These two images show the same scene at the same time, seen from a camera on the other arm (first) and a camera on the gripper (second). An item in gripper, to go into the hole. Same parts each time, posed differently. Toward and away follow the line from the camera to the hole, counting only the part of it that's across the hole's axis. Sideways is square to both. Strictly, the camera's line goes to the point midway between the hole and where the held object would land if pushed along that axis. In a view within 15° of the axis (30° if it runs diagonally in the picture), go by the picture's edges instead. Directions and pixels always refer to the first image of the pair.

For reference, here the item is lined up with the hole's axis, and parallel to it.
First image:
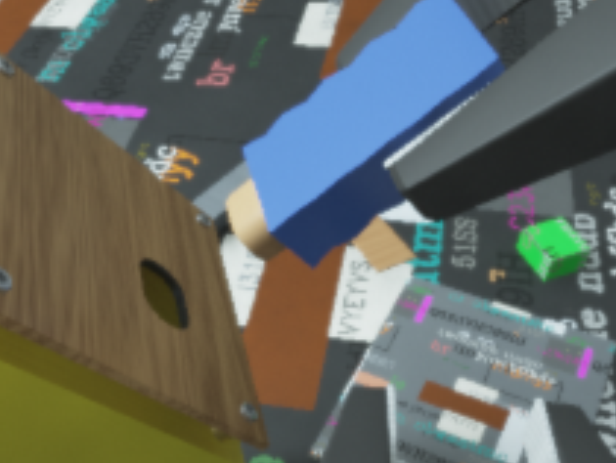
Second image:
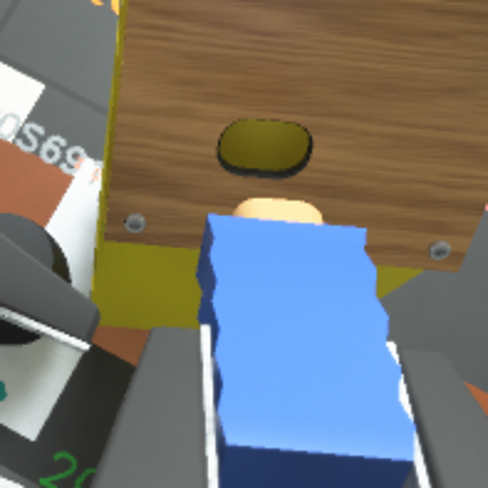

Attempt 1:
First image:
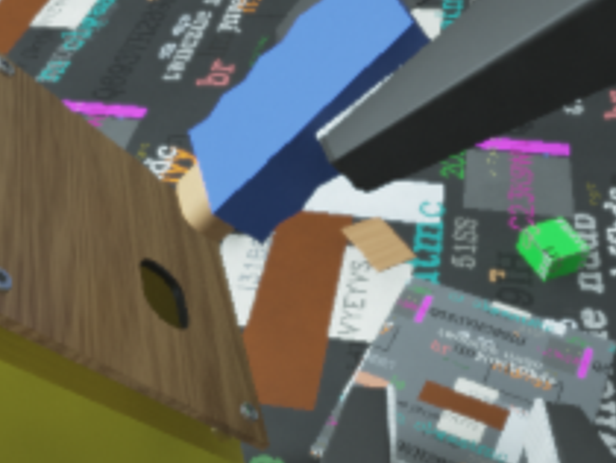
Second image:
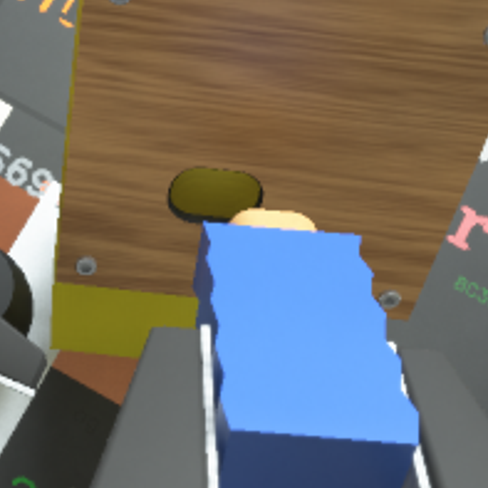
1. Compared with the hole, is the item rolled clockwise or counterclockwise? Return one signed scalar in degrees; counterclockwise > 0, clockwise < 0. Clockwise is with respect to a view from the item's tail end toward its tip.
2
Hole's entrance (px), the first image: [164, 293]

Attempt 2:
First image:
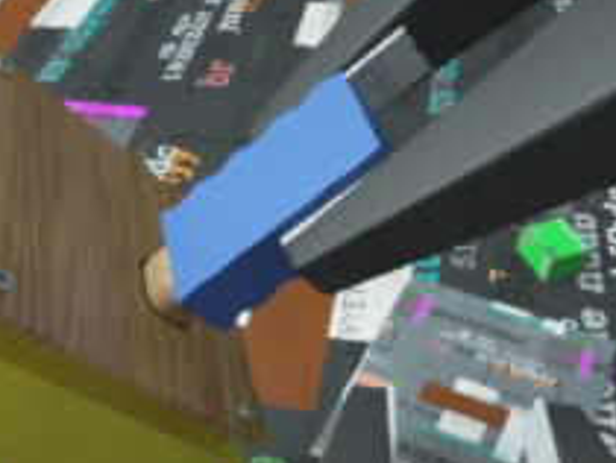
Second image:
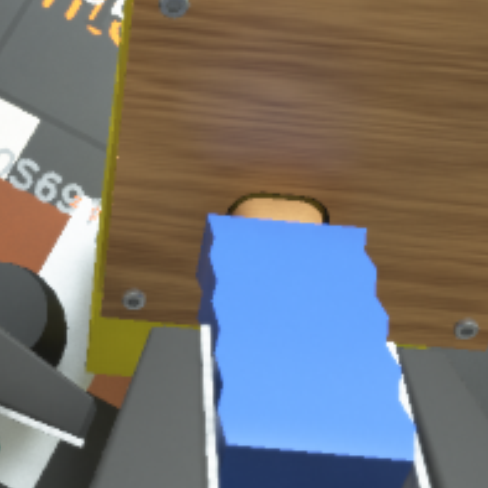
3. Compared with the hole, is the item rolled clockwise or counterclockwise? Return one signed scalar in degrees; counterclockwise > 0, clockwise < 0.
0
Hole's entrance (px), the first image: [164, 293]
